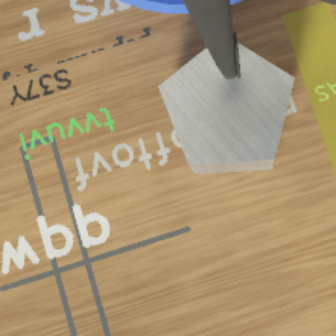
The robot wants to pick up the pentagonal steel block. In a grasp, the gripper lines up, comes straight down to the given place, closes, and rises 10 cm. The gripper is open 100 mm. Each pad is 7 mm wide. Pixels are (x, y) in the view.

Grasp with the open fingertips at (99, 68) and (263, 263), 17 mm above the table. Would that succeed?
No
